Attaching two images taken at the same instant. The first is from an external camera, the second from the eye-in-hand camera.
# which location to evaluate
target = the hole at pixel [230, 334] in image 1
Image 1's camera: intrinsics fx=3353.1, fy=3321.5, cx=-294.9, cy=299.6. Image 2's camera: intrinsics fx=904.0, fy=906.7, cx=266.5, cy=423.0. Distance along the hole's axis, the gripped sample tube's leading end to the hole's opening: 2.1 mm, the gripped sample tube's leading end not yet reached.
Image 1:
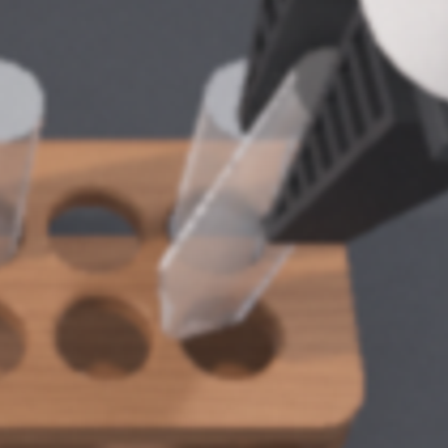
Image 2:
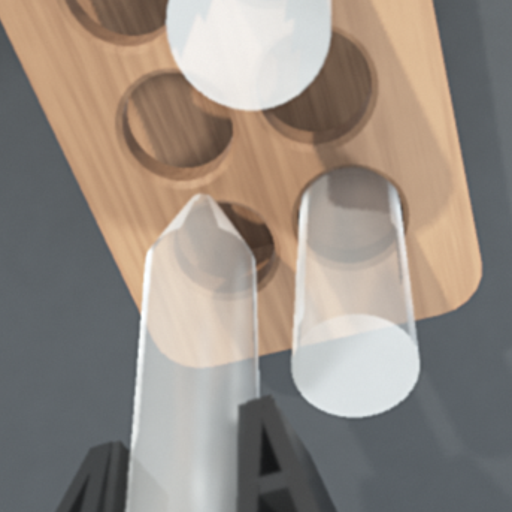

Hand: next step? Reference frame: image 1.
Tilt the gripped sample tube's tail end 12 deg left and 5 deg closer to the camera, pivoting on its tip. Shift the gripped sample tube 11 mm right and 4 mm farther from the camera. Then push it straight in.
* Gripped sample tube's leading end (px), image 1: [173, 329]
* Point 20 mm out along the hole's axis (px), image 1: [246, 283]
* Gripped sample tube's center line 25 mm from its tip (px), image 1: [219, 264]
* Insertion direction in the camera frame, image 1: [-0.02, 0.52, 0.85]
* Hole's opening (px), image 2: [223, 252]
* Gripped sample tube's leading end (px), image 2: [202, 204]
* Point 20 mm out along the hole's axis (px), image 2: [214, 308]
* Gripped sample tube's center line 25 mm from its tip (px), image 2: [200, 299]
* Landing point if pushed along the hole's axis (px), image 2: [203, 199]
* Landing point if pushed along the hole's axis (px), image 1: [172, 334]
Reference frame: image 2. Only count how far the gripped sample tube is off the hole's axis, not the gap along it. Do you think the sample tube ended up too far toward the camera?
Yes
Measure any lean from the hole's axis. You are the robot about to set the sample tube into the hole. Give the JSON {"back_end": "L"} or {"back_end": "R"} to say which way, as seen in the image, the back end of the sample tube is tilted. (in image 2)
{"back_end": "R"}
